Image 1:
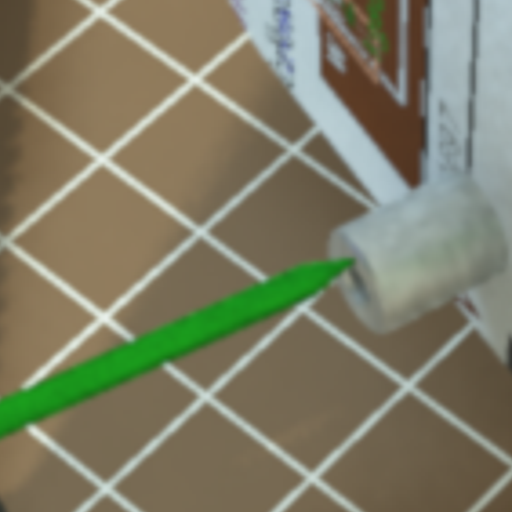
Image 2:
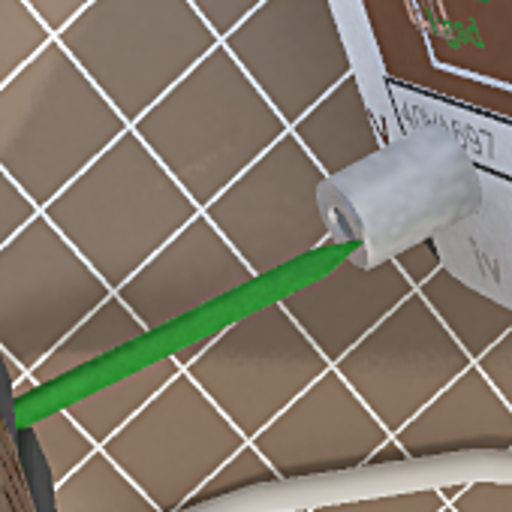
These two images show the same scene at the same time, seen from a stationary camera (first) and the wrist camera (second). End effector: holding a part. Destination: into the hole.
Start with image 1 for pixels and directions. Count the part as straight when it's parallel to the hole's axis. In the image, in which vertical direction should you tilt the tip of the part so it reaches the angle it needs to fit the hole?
Up

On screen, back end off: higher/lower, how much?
Higher, 3°

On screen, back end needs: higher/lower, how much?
Lower, 3°

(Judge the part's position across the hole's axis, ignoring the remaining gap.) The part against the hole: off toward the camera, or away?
toward the camera

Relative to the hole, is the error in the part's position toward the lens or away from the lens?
Toward the lens

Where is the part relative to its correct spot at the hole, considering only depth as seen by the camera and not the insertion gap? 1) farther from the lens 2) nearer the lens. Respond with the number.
2

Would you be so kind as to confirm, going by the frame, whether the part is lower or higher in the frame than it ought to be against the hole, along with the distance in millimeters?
Higher, 1.7 mm

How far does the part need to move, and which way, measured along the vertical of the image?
1.7 mm toward the bottom
